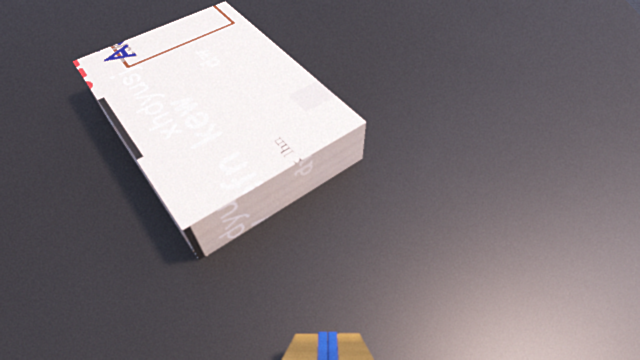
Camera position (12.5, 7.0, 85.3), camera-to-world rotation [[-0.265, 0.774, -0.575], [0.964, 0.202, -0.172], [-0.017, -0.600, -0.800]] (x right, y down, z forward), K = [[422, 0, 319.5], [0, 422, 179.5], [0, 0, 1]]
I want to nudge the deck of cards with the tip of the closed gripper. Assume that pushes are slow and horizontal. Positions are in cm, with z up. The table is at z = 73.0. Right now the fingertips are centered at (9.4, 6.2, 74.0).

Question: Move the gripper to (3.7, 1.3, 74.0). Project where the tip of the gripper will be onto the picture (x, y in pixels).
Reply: (235, 148)

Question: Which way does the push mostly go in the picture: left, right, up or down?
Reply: up

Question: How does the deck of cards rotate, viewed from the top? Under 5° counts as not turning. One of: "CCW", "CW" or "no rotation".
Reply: no rotation
